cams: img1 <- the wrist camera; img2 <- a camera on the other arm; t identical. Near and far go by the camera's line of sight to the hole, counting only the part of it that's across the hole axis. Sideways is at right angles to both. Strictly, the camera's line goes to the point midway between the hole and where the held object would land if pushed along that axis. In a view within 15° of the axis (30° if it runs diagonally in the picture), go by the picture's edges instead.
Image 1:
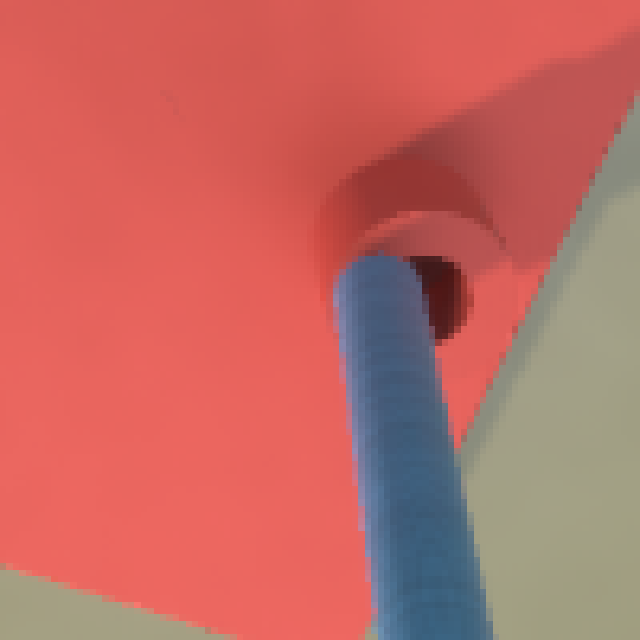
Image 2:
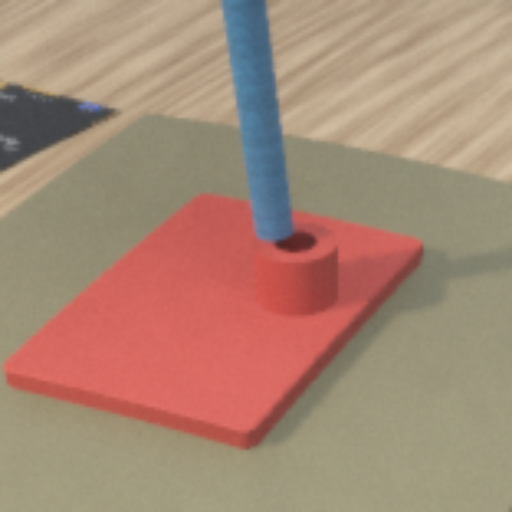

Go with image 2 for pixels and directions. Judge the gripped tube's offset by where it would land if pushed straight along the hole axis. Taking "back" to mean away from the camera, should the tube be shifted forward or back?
forward
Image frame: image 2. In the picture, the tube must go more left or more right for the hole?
More right
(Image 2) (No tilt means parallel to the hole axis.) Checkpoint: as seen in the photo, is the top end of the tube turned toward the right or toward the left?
left
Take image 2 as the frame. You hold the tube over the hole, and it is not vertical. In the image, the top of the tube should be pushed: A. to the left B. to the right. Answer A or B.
B
